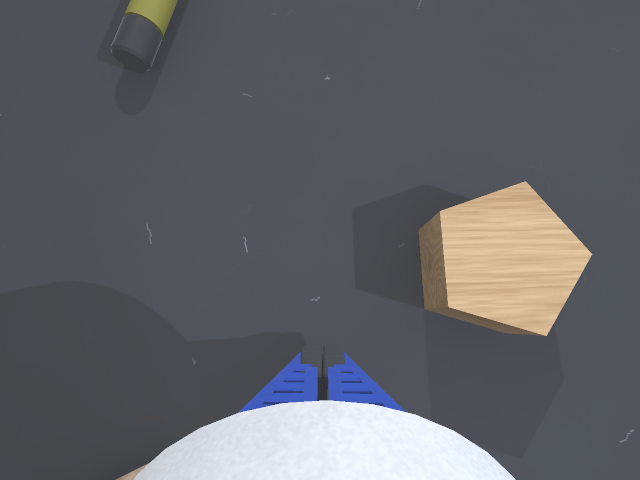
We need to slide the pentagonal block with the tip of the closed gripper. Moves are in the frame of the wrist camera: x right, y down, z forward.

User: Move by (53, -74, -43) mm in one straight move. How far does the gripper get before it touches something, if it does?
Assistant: All the way

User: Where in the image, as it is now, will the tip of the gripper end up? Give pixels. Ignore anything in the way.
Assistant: (586, 52)
